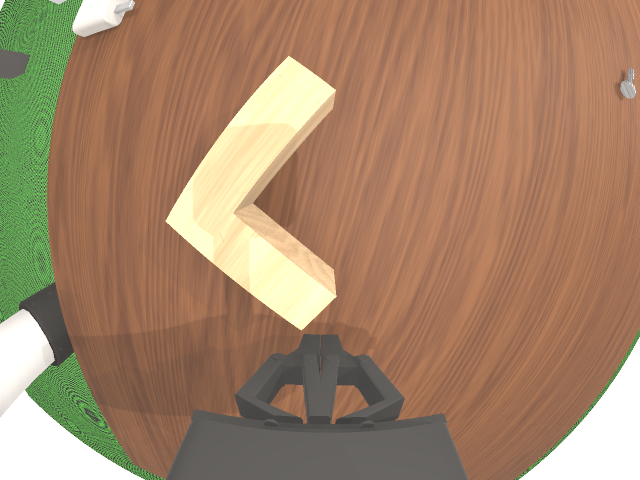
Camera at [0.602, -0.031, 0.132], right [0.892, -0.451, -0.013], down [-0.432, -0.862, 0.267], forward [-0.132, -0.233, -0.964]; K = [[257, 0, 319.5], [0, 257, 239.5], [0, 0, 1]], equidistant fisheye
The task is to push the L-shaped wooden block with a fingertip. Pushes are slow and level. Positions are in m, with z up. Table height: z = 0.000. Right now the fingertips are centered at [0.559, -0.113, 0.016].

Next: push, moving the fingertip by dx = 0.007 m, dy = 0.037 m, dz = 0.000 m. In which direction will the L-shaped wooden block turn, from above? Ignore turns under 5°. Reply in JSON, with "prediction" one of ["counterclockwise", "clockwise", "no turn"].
{"prediction": "no turn"}

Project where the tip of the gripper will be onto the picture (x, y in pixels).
[299, 287]

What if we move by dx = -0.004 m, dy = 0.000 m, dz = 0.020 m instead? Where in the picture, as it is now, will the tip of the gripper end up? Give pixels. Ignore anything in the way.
[313, 369]

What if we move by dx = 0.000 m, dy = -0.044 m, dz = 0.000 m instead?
[351, 388]
